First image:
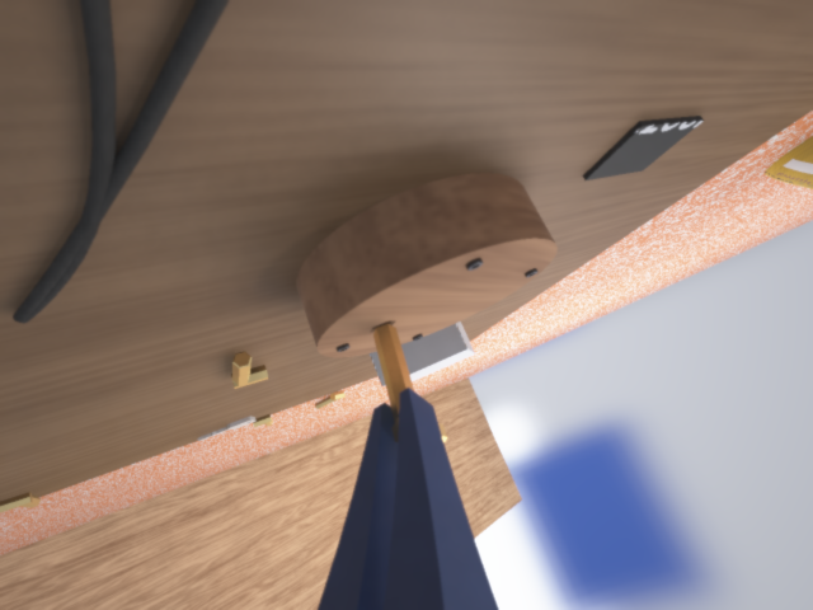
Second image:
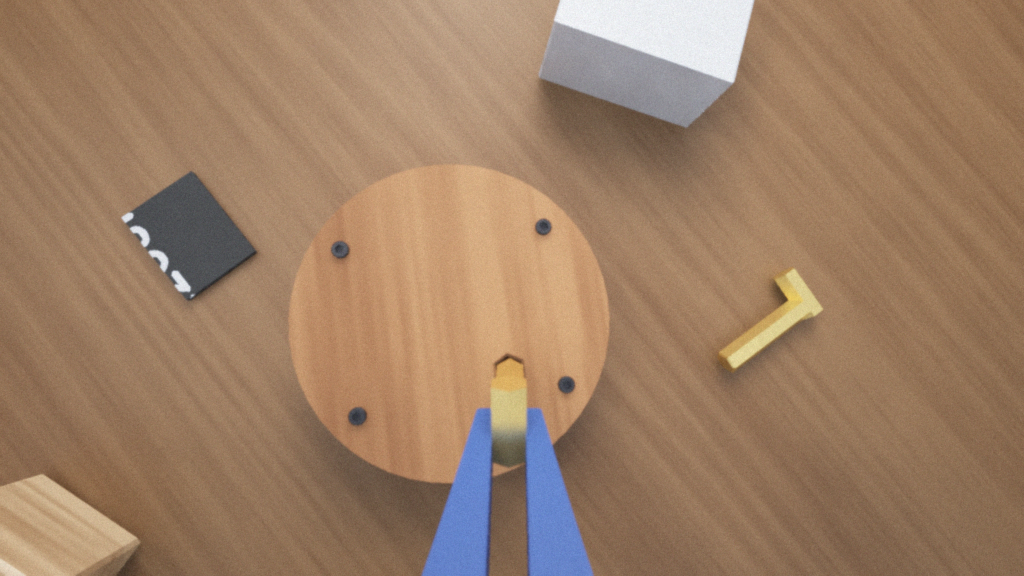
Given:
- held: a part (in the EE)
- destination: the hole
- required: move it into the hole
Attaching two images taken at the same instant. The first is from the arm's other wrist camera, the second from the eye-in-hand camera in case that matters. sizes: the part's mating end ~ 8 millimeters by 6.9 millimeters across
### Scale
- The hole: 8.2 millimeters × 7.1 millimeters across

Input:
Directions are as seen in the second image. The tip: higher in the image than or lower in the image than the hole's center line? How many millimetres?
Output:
0.0 mm

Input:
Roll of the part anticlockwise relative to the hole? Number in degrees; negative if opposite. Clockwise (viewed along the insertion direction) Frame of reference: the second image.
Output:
-6.8

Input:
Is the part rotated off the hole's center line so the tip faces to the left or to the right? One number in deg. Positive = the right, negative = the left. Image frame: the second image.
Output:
+5.7

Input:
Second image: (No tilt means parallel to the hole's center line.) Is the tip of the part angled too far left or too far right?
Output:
Too far right

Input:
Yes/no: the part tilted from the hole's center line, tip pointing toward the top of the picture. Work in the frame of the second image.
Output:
Yes

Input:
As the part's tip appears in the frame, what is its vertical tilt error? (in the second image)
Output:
Tip tilted up

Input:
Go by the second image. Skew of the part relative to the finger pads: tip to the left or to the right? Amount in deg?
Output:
0.0°
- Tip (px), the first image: x=384, y=330
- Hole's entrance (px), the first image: x=382, y=326
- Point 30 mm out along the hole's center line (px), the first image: x=416, y=412
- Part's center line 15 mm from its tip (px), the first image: x=394, y=369
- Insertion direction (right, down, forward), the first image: [-0.37, -0.89, 0.27]
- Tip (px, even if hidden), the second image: x=510, y=371
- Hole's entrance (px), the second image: x=509, y=371
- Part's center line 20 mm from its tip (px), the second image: x=509, y=405
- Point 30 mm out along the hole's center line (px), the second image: x=523, y=377
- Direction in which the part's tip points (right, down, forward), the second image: [0.00, -0.23, 0.97]
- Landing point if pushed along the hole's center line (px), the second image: x=509, y=371
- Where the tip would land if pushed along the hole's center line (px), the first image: x=382, y=326
